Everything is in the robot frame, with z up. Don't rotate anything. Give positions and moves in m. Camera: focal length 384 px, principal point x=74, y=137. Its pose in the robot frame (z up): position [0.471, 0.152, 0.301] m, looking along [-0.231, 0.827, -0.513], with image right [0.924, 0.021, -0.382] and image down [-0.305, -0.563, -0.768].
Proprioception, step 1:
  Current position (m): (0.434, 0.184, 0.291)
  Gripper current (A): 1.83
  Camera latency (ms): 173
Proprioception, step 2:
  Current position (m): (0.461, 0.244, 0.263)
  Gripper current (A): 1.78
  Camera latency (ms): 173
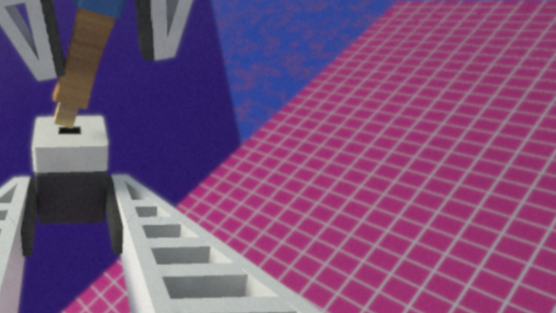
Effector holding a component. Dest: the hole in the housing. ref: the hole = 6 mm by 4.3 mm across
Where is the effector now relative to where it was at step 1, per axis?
(0.027, 0.060, -0.028)
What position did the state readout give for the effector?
(0.461, 0.244, 0.263)
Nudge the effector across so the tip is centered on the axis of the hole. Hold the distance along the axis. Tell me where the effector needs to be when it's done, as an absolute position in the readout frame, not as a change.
(0.462, 0.246, 0.262)
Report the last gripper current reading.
1.78 A
